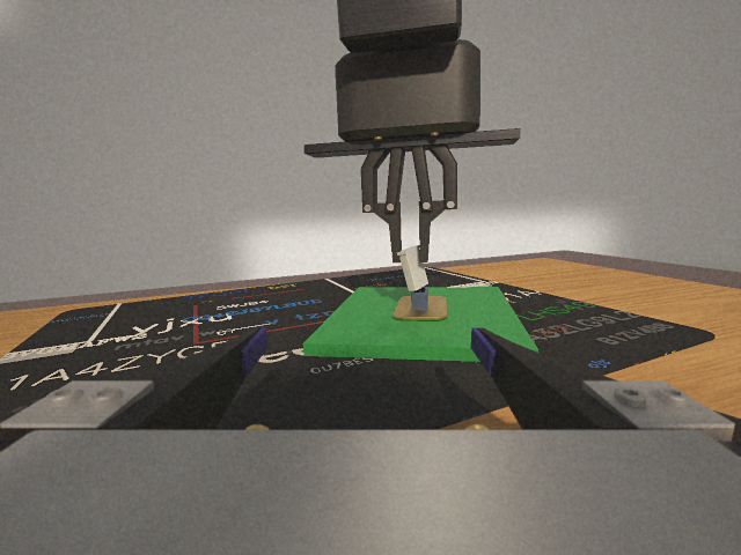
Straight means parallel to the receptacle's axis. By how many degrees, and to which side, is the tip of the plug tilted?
14° to the right
